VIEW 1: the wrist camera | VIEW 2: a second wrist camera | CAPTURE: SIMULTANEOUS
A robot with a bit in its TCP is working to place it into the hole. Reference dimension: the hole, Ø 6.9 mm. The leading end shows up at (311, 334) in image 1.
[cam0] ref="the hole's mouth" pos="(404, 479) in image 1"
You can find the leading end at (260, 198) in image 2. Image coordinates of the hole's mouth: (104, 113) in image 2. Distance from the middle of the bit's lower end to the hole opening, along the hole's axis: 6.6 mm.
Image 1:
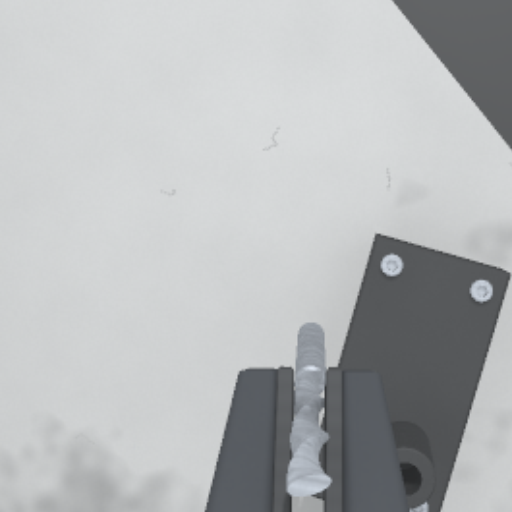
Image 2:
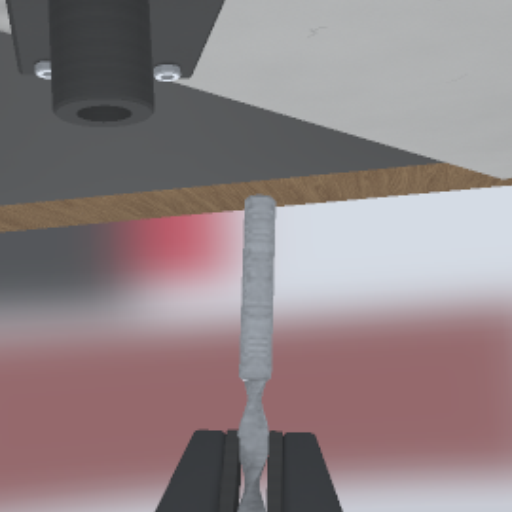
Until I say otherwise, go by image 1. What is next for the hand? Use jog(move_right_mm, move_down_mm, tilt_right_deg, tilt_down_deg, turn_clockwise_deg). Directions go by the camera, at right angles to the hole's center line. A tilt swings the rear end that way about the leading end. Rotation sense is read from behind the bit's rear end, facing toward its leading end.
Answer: jog(18.4, 30.2, -5, -6, 0)
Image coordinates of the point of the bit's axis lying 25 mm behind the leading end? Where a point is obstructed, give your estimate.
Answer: (310, 373)
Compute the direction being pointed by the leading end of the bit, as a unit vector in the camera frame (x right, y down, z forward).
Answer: [0.01, -0.14, 0.99]
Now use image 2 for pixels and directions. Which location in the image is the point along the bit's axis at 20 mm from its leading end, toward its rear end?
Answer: (256, 318)
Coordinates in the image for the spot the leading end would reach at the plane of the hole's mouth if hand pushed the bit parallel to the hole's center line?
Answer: (257, 159)
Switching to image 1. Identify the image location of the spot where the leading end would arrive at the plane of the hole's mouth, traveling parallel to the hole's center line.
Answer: (314, 329)
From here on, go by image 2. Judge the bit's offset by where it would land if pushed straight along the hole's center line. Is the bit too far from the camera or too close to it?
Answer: Too far from the camera, by 28.1 mm.
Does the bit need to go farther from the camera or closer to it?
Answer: Closer to the camera, by 28.1 mm.
